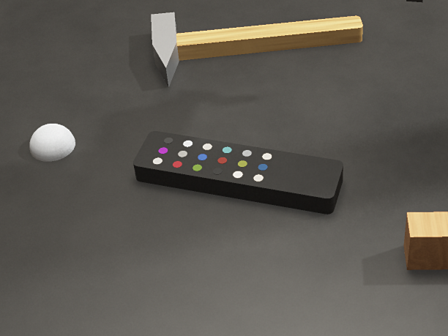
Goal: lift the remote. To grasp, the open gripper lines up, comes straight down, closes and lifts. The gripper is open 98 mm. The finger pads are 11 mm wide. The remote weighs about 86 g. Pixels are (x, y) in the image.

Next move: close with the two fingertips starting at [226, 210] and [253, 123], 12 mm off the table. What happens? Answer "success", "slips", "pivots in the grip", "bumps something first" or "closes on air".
success
